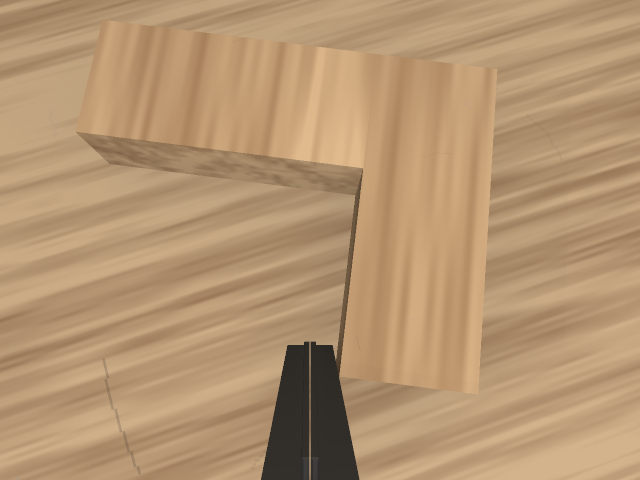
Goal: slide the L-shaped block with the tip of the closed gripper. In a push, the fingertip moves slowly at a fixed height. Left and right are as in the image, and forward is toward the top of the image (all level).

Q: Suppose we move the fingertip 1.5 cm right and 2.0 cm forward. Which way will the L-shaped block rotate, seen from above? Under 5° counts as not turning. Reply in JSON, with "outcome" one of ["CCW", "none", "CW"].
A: {"outcome": "CCW"}

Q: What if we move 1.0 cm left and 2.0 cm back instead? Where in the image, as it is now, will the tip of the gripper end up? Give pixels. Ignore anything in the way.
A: (267, 454)

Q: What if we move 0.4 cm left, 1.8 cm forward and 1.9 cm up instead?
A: (292, 272)
